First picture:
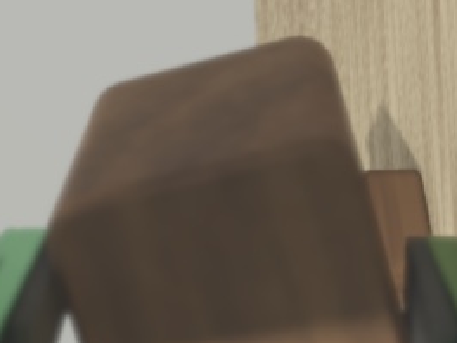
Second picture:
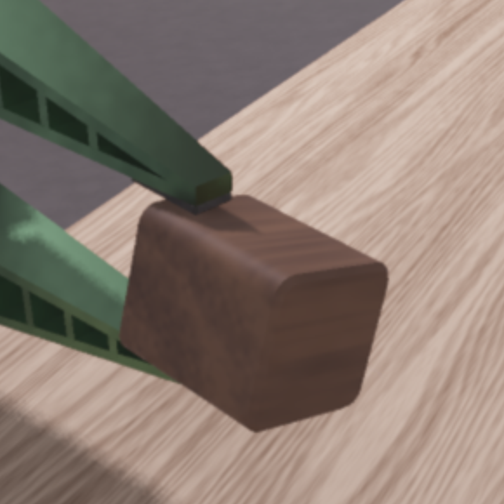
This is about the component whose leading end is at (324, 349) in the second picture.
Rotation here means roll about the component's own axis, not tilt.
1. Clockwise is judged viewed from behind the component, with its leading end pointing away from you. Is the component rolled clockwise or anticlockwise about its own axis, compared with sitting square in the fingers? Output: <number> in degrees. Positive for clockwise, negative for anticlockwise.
-16
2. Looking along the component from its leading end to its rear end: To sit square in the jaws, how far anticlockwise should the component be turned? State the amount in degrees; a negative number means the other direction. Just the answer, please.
16
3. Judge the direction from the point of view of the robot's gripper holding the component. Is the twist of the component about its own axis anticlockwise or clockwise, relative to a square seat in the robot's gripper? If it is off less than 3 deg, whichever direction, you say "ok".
Anticlockwise
